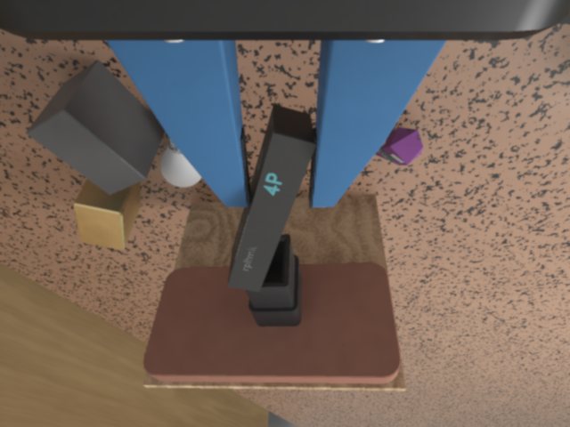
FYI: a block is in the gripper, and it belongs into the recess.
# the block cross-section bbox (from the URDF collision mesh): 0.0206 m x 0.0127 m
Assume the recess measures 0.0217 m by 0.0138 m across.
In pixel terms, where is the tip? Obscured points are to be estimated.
[244, 270]

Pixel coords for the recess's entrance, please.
[267, 259]

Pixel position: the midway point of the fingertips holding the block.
[279, 202]

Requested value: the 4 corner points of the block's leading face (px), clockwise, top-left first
[231, 249], [260, 255], [259, 292], [227, 287]

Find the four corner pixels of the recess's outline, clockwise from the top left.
[255, 240], [283, 239], [281, 280], [250, 280]

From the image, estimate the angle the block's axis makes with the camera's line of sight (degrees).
43 degrees

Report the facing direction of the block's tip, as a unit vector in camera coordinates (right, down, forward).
[-0.29, 0.76, 0.59]

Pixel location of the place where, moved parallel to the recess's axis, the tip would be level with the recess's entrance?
[251, 286]

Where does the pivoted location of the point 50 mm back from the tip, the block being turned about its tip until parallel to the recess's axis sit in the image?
[210, 187]

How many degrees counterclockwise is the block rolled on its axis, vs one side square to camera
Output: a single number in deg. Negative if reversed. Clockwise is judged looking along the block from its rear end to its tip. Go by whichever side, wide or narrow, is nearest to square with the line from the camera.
10

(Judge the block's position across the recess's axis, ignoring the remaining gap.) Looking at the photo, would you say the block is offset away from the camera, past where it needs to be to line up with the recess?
No

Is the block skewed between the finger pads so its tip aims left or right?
Left

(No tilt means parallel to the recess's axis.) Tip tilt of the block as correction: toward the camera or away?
As correction, the tip should be tilted 5° away from the camera.

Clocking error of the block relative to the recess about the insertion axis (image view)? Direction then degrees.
CCW 3 deg

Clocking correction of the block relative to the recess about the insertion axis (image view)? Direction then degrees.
CW 3 deg

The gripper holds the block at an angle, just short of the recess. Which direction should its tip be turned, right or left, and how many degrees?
Right, 27 degrees

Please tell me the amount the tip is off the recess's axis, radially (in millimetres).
15 mm
